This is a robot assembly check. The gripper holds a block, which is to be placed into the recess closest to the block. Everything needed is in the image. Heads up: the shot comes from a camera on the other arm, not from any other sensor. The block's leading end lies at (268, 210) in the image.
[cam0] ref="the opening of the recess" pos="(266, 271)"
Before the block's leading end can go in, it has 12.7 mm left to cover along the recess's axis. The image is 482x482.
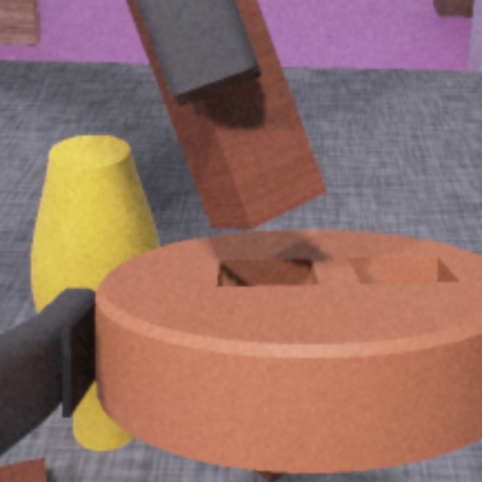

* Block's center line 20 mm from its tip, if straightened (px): (268, 94)
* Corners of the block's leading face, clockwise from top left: (211, 228), (282, 193), (327, 192), (252, 229)

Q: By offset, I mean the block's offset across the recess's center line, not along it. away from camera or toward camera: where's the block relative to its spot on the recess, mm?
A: toward camera, 7.5 mm

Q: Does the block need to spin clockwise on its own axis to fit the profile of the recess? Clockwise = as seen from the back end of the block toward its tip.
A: Yes

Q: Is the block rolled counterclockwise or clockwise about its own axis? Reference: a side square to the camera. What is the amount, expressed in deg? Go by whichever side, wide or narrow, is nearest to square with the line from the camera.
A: Counterclockwise, 26°
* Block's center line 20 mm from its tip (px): (228, 101)

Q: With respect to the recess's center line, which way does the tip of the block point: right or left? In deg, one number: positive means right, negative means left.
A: +20

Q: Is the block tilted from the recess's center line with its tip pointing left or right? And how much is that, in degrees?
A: Right, 20°

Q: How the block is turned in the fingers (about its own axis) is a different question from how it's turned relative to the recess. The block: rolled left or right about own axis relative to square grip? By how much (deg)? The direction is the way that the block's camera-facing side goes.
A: Right, 29°
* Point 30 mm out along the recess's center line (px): (266, 106)
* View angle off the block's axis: 79°

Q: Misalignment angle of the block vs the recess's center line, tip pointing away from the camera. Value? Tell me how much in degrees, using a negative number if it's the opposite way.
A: 0

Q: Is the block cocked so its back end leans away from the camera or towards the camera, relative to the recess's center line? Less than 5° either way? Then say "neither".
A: neither
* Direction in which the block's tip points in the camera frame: [0.34, 0.94, 0.07]
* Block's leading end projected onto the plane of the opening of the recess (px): (268, 283)
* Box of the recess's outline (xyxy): [216, 258, 319, 286]
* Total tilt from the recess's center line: 20°
